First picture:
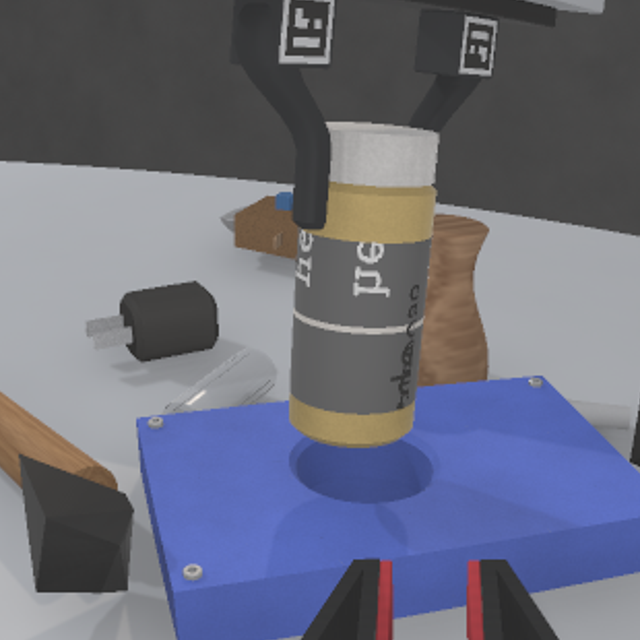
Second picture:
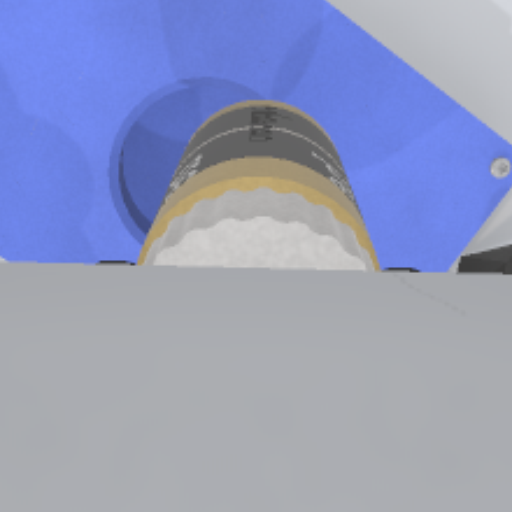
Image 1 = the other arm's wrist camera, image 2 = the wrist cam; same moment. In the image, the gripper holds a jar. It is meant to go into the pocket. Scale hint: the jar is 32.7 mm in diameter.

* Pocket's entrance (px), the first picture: (364, 460)
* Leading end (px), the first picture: (350, 425)
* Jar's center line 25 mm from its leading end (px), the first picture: (357, 334)
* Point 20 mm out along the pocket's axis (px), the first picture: (368, 397)
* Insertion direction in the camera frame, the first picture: [-0.09, 0.84, 0.54]
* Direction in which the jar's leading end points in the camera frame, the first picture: [-0.11, 0.90, 0.43]
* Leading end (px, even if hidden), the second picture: (261, 180)
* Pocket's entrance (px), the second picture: (206, 177)
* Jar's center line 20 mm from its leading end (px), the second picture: (260, 208)
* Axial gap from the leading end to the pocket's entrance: 16 mm
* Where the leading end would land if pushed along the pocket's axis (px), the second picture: (253, 166)
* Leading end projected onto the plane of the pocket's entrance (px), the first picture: (348, 478)
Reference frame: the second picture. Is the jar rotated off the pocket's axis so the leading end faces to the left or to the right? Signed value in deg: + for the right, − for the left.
6.3
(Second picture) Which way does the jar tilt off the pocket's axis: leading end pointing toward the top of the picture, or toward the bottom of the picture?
Up
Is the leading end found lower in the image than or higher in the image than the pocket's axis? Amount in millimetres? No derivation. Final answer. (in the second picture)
Higher, 2 mm
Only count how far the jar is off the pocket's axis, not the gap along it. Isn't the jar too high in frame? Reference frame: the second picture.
Yes
